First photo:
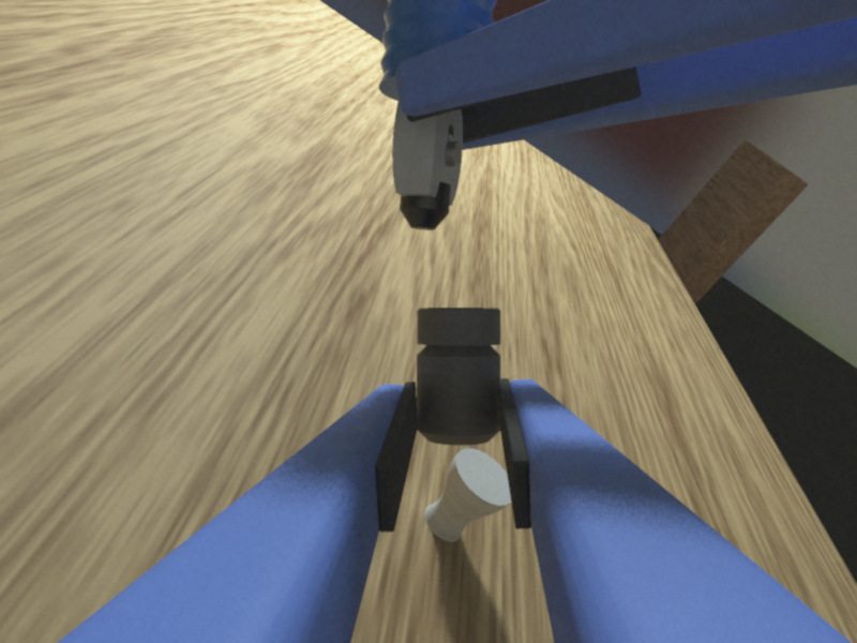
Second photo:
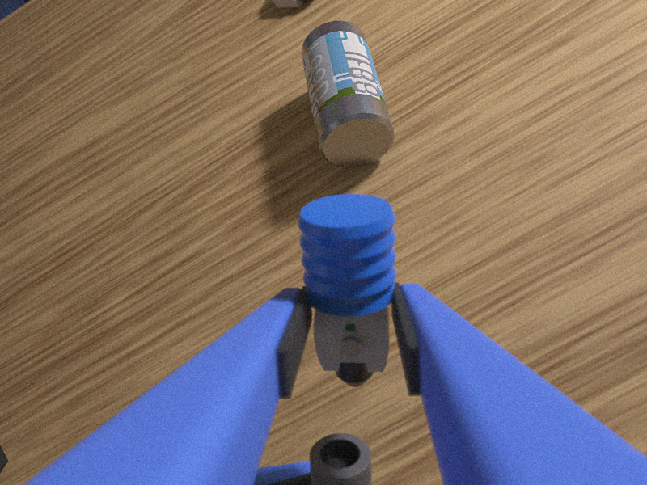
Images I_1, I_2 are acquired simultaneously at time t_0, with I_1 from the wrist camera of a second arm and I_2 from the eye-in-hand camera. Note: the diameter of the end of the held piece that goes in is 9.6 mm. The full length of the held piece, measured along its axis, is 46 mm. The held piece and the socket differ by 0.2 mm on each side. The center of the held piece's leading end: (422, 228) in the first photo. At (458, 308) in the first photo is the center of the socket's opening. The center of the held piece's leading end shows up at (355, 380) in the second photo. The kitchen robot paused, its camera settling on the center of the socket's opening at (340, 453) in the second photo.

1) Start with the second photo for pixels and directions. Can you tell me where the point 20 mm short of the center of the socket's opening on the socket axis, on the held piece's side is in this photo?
(336, 385)
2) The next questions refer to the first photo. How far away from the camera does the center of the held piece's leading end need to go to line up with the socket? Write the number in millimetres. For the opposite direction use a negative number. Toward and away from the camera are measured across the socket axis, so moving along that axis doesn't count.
-6.0
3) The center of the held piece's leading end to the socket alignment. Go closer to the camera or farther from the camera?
closer
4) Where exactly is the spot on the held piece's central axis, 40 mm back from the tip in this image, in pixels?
(439, 17)
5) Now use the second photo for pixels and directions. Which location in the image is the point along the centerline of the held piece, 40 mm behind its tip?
(347, 235)
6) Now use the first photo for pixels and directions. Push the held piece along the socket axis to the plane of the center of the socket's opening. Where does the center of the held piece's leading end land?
(422, 309)
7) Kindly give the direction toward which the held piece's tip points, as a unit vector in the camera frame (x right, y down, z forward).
[-0.08, 1.00, 0.03]
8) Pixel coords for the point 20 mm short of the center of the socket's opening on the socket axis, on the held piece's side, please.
(459, 199)
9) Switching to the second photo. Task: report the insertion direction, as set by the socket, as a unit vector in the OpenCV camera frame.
[0.05, 0.94, 0.34]
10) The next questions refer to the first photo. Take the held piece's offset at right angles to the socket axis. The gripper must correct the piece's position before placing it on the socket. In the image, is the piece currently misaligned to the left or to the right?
To the left
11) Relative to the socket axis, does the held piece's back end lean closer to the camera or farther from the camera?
closer
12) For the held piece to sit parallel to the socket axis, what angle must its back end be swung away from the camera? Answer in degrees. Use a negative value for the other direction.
2
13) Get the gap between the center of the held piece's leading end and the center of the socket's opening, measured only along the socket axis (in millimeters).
15.4 mm
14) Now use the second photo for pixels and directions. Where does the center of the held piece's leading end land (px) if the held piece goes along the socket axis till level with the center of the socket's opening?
(357, 430)
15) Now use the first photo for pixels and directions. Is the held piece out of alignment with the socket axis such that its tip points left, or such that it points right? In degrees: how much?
left, 4°
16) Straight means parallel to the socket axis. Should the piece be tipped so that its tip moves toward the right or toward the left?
Its tip should move toward the right.
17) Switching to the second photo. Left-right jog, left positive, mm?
4.5 mm
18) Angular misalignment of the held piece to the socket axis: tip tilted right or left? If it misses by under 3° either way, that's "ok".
ok
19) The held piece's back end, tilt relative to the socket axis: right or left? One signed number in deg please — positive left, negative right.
1
